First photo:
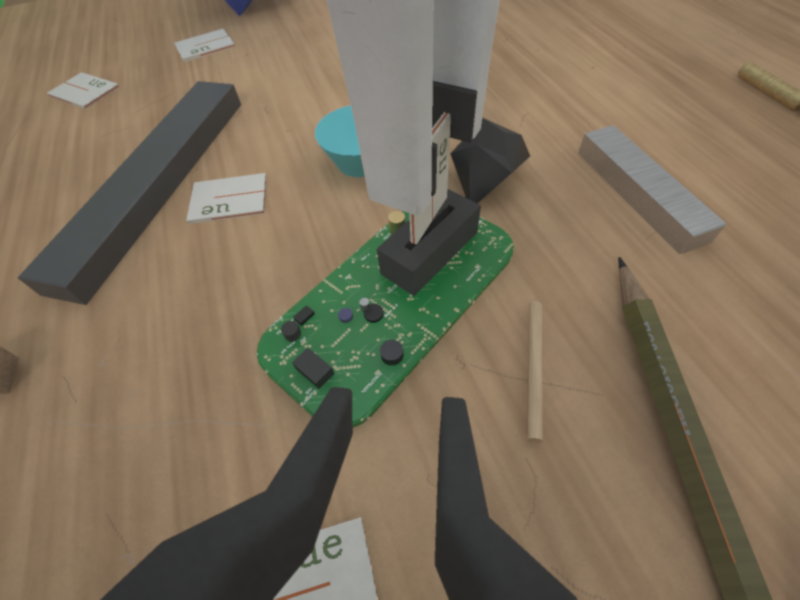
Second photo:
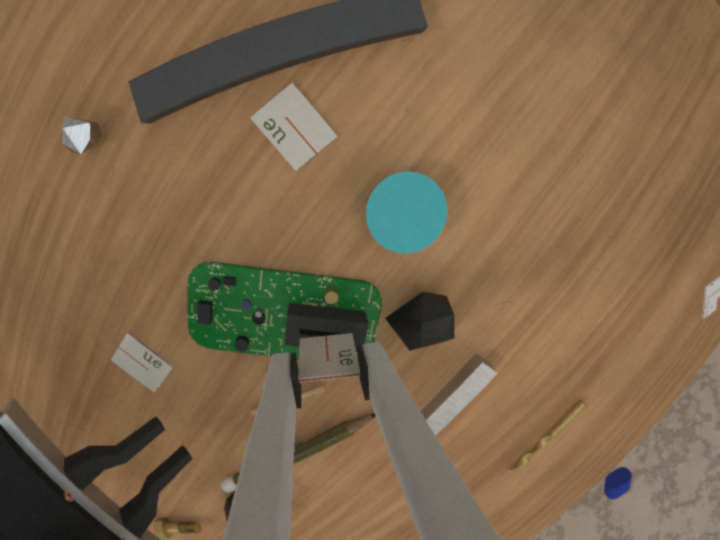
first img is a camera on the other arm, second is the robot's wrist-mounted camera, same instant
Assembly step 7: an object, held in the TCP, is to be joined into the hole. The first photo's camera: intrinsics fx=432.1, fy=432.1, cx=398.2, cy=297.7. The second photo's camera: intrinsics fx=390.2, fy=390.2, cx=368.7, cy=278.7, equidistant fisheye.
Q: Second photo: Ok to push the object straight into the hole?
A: Not yet. Twist the object 13° clockwise, as seen from its rear end. Then guide it straight in.
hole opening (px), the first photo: x=430, y=226
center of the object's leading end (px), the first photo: x=429, y=219
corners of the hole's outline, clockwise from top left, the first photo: x=403, y=246, x=448, y=204, x=455, y=208, x=410, y=250
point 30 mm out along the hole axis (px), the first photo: x=430, y=152
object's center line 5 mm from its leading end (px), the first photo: x=429, y=208
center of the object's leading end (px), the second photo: x=326, y=337
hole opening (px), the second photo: x=326, y=334
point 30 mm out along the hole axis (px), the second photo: x=329, y=370
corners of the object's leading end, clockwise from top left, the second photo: x=299, y=338, x=352, y=332, x=352, y=336, x=300, y=342
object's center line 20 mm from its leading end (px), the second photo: x=328, y=361
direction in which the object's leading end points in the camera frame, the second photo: [-0.14, -0.35, 0.93]
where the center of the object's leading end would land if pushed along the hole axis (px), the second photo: x=325, y=334
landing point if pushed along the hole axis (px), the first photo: x=429, y=226
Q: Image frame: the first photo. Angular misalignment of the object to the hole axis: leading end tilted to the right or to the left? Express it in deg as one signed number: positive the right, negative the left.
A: 0
